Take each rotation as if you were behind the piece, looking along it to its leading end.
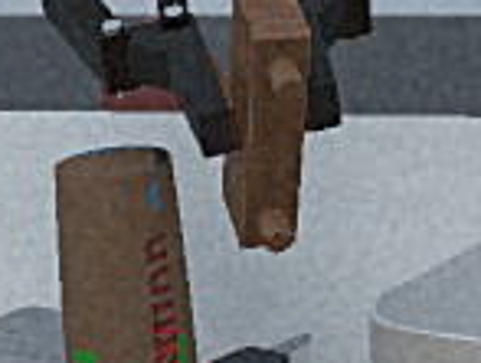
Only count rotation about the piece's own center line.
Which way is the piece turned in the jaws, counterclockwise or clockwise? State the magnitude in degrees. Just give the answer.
Counterclockwise, 10°

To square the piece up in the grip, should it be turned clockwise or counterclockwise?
Clockwise
